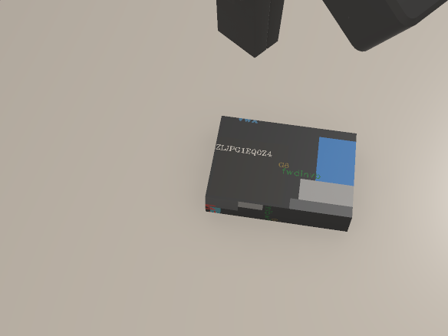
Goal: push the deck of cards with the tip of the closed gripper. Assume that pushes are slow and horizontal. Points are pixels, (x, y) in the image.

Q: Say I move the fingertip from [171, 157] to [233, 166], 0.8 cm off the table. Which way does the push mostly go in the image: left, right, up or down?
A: right

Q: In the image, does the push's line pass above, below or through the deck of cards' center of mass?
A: Through it

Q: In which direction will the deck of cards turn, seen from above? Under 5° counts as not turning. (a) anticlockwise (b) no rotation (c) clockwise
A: b
